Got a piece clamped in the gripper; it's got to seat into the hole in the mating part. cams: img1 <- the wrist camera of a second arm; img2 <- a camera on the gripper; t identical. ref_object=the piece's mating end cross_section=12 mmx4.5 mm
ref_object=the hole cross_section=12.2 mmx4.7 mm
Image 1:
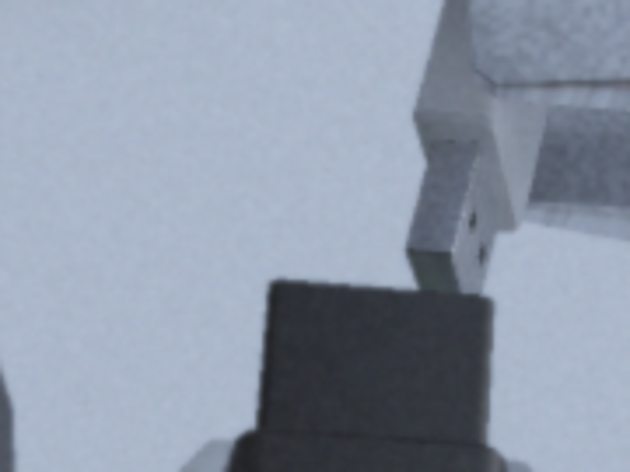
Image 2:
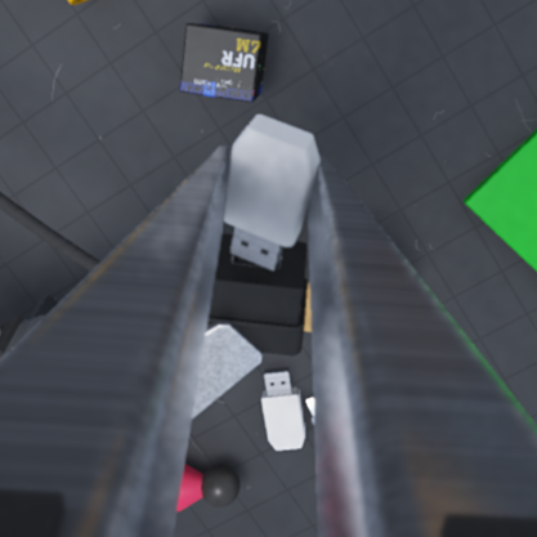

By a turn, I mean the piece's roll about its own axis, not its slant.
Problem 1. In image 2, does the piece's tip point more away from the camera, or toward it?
Away
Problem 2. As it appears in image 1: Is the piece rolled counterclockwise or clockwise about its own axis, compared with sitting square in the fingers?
Counterclockwise
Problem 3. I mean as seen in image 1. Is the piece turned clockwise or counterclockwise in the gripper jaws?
Counterclockwise
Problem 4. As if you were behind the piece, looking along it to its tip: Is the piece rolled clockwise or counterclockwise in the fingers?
Clockwise
